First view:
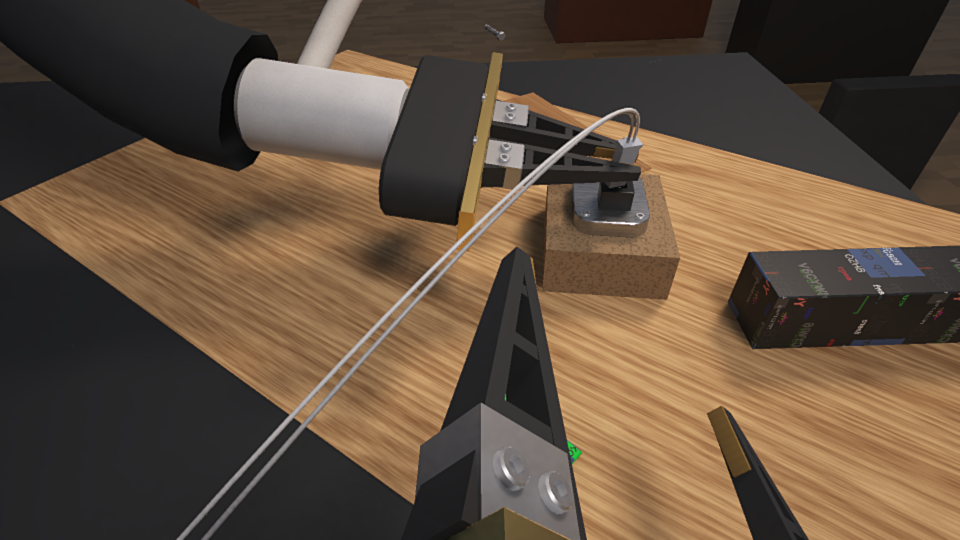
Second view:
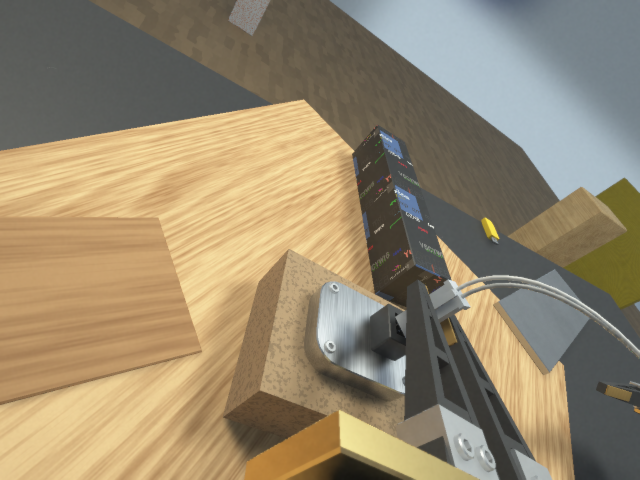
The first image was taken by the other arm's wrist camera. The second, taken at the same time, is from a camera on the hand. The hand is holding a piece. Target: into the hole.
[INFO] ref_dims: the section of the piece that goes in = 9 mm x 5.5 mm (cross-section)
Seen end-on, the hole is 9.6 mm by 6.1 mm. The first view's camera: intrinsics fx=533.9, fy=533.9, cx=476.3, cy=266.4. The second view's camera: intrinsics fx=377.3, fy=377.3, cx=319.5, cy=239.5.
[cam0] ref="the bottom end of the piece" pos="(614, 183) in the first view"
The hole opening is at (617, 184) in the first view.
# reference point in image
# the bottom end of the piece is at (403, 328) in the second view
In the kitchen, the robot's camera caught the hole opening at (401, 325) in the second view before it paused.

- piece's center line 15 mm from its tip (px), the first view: (623, 159)
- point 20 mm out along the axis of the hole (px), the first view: (623, 148)
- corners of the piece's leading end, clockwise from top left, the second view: (394, 317), (402, 318), (412, 339), (405, 339)
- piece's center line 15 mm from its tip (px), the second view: (435, 308)
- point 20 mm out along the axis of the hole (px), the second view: (441, 300)
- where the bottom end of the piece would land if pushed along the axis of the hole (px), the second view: (402, 329)
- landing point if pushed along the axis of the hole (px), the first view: (614, 184)
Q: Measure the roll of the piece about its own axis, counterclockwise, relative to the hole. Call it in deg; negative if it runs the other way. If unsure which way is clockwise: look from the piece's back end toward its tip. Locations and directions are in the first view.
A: 27
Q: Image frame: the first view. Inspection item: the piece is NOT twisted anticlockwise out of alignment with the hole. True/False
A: False
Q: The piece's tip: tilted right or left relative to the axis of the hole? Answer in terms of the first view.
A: left
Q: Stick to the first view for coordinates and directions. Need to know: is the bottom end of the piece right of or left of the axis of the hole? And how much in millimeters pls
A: 2 mm left
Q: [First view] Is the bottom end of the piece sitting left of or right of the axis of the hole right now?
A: left
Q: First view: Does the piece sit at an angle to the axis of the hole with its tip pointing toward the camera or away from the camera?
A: away
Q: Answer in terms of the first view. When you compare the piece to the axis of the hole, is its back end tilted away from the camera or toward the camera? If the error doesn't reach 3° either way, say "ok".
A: toward
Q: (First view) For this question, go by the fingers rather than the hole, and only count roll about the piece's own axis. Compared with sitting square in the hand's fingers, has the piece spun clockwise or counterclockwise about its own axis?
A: counterclockwise
